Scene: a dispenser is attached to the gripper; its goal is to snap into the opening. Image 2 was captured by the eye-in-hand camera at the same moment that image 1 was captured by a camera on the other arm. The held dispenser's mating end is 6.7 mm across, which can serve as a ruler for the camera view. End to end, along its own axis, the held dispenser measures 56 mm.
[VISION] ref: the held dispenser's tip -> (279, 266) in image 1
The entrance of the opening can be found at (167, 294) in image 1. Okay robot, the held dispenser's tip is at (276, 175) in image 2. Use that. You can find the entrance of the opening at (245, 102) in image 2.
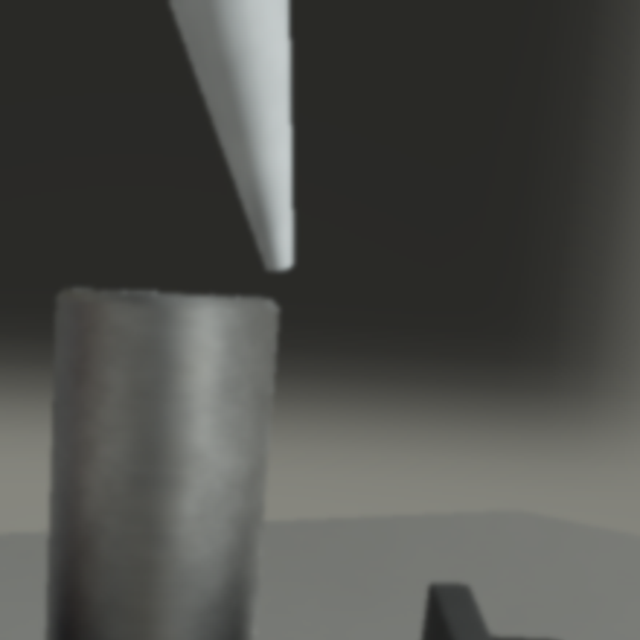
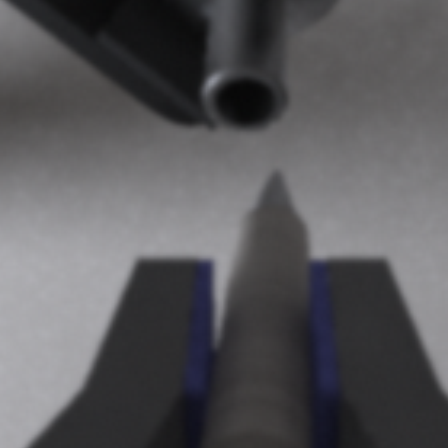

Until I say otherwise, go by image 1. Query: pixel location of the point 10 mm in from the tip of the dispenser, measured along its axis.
(242, 63)
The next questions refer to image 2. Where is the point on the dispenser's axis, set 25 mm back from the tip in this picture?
(269, 272)
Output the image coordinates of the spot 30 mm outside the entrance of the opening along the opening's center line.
(237, 308)
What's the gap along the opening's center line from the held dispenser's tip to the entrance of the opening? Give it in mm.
1.6 mm
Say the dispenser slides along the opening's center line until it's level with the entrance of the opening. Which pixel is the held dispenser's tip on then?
(276, 166)
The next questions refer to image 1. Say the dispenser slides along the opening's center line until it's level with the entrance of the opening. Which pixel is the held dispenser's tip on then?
(277, 298)
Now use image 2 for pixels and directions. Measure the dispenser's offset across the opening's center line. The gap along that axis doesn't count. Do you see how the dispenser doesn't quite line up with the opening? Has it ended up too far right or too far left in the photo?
It's ended up too far right.
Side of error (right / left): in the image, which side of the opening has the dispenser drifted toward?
Right
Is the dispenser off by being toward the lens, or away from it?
Away from the lens, 10.3 mm.
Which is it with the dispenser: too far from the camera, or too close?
Too far from the camera, 10.3 mm.
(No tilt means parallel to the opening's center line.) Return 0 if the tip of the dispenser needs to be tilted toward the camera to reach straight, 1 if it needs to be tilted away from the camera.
0
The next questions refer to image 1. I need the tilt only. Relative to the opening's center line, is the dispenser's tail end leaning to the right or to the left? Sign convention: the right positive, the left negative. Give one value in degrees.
-15
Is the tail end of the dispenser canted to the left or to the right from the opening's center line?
Left
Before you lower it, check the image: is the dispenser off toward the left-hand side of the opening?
No
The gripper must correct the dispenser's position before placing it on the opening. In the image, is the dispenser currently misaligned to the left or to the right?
To the right
